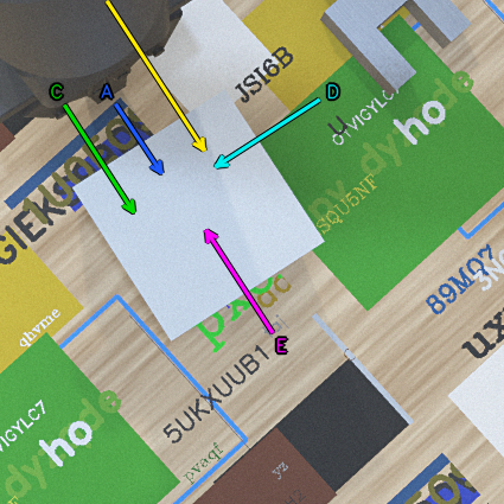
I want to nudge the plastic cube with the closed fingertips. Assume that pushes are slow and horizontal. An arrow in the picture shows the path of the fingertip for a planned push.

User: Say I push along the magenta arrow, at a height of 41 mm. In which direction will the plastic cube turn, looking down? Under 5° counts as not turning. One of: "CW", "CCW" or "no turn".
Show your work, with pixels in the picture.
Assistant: The push goes from (272, 331) to (206, 231).
In the picture, it goes mostly up.
The center of mass is at (196, 220).
The push's line passes through the center of mass.
Pushing up, through the center of mass, slides it with almost no turn.
Answer: no turn
